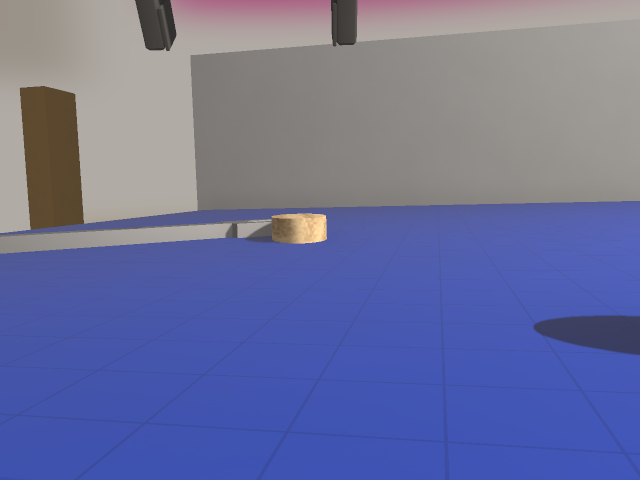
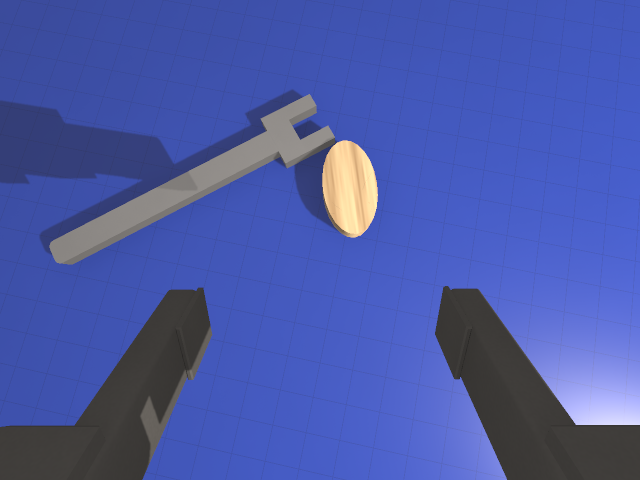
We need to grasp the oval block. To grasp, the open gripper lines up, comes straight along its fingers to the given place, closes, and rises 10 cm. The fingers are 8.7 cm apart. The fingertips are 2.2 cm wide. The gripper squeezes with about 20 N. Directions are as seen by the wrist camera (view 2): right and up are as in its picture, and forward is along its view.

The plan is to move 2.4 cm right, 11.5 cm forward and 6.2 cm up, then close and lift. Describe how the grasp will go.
It's held firmly, and lifts cleanly.

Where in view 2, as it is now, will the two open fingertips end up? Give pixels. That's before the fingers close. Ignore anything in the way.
[293, 191] and [416, 190]

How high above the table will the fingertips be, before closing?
1.3 cm

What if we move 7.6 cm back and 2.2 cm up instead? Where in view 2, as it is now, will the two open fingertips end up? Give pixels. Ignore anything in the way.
[50, 273] and [608, 271]

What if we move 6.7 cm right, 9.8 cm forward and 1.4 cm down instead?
[356, 301] and [487, 300]

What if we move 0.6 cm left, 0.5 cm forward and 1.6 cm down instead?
[196, 348] and [418, 348]

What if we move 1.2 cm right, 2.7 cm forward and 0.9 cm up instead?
[253, 279] and [443, 278]
